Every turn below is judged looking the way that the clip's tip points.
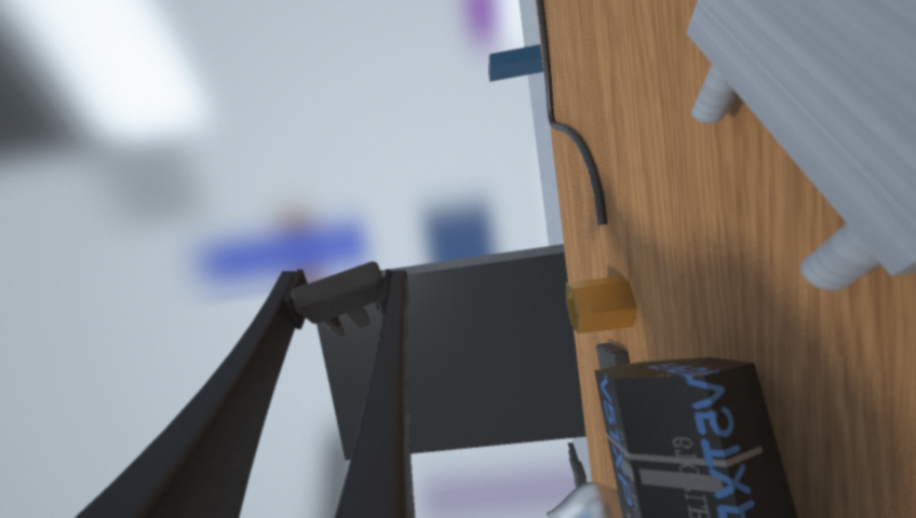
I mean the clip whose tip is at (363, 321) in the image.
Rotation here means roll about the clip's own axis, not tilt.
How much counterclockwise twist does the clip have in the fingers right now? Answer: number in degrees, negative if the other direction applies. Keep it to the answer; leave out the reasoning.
22
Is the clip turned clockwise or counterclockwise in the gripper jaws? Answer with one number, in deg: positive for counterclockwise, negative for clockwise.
22
